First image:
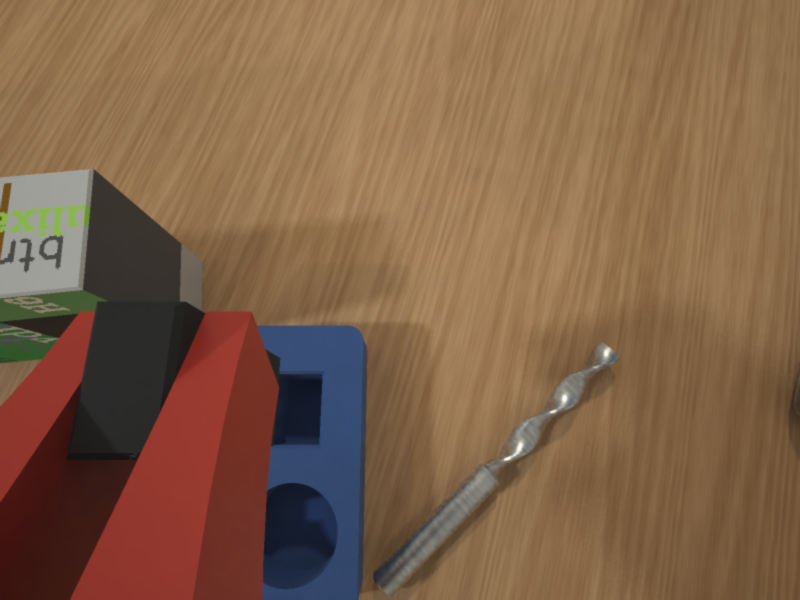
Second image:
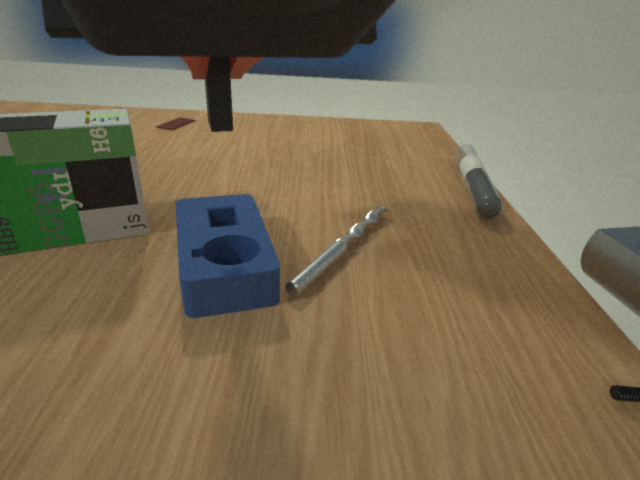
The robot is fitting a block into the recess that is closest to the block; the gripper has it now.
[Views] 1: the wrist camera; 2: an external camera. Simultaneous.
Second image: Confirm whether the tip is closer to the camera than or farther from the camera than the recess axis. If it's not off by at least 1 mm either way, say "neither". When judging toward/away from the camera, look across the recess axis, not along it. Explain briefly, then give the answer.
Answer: The second image: tip at [220, 126], recess at [223, 216]
The first image: tip at [253, 400], recess at [297, 408]
Let g be the gap along the axis, d the offset away from the second image's camera, and s the offset to the right in the second image
s ≈ 1.6 mm
In the second image it looks 38.6 mm out along the axis: 0.89 g + 0.46 d = 38.6
In the first image it looks 0.2 mm across the axis (down is positive): -0.99 d - 0.11 s = 0.2
Solving: g = 43.6 mm, d = -0.4 mm
Answer: neither
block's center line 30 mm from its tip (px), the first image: [172, 385]
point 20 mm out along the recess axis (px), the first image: [278, 404]
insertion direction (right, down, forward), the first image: [0.00, 0.28, 0.96]
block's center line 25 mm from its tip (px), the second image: [216, 65]
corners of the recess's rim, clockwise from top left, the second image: [207, 208], [234, 206], [239, 223], [211, 226]
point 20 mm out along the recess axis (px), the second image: [220, 177]
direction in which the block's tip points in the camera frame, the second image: [-0.05, 0.86, 0.51]
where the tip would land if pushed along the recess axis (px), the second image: [226, 216]
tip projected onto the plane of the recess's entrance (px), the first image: [302, 410]
